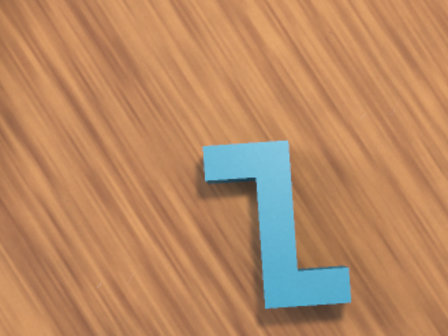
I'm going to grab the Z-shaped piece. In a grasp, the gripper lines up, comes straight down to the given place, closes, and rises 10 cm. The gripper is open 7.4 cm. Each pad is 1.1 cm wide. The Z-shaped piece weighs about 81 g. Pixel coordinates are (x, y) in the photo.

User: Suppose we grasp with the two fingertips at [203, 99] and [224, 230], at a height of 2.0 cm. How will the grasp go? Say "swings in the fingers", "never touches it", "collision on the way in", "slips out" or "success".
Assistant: success
